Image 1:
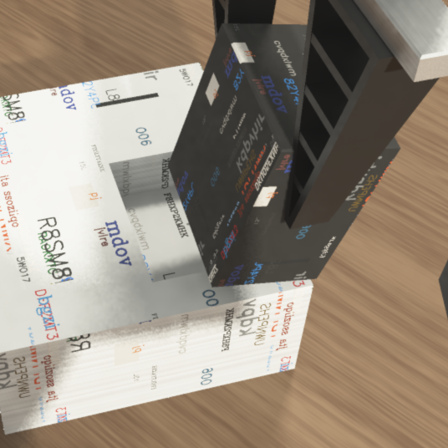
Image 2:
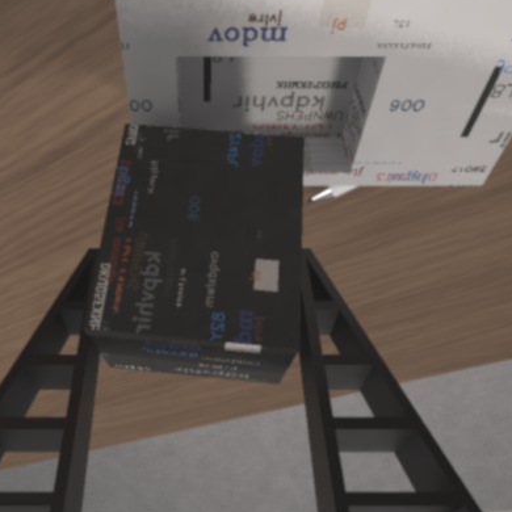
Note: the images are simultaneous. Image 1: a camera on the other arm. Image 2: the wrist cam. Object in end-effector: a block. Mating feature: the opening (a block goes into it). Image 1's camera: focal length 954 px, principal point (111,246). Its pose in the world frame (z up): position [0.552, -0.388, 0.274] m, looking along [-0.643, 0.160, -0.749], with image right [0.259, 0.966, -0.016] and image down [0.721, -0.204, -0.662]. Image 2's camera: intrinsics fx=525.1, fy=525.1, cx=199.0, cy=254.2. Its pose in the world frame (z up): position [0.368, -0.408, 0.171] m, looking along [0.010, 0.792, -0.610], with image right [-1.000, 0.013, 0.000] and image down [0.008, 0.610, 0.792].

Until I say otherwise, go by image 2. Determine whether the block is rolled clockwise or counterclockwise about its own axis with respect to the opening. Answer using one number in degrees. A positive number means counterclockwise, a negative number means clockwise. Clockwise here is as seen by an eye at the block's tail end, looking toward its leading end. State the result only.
0.0

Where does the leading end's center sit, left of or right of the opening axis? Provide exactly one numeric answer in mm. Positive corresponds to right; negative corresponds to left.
-18.2

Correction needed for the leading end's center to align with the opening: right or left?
right

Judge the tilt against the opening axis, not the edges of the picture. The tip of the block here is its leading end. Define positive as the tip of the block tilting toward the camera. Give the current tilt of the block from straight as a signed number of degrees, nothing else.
11.3

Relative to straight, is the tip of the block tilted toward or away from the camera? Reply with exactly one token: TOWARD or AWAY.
TOWARD

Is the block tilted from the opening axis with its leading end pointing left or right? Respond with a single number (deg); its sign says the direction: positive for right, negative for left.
7.4

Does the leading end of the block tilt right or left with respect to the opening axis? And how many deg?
right, 7.4°

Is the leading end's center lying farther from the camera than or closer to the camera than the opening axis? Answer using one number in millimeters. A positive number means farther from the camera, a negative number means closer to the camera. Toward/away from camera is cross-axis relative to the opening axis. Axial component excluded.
8.3

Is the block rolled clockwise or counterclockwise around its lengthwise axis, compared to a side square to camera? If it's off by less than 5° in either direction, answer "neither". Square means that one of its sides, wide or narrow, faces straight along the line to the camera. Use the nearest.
neither
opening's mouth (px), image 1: (189,207)
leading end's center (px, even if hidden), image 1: (239,221)
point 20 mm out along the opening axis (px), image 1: (192,163)
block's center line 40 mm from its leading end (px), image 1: (284,131)
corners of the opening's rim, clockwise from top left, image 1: (108,163), (222,141), (278,255), (152,282)
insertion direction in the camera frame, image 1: [0.02, 0.66, 0.75]
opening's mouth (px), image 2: (272,120)
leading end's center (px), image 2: (213,166)
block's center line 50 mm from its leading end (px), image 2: (195,327)
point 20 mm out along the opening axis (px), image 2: (278,168)
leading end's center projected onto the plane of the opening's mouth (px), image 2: (212,148)
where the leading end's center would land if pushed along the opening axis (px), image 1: (237,238)

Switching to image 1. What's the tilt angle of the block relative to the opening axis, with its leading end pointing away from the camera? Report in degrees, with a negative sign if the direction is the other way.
1.0

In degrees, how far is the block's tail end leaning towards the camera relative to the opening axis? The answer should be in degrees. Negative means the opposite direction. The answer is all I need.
1.0
